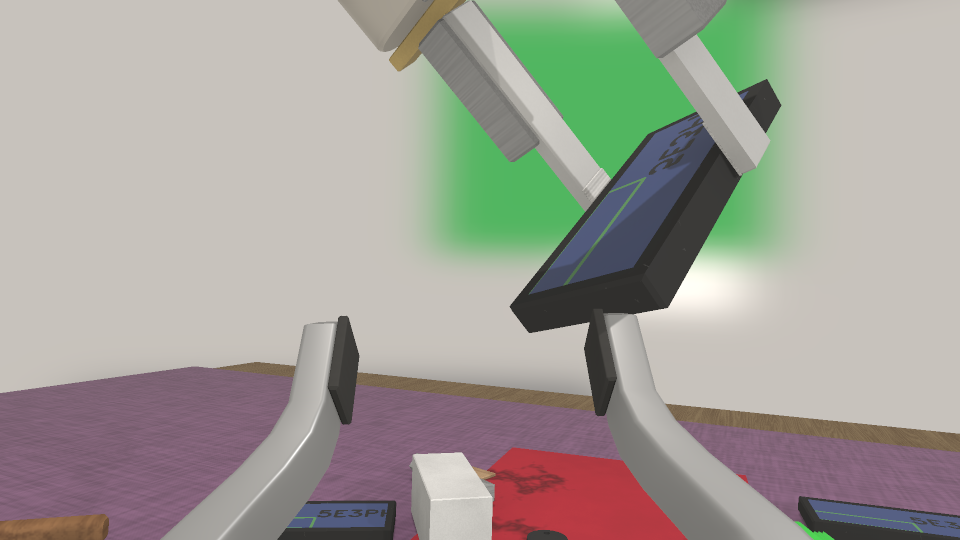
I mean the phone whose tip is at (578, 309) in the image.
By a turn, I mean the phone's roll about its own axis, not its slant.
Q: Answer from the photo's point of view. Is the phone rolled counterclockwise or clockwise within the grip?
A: Clockwise

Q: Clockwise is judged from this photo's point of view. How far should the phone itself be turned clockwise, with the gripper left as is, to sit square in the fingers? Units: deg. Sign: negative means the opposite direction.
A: -5
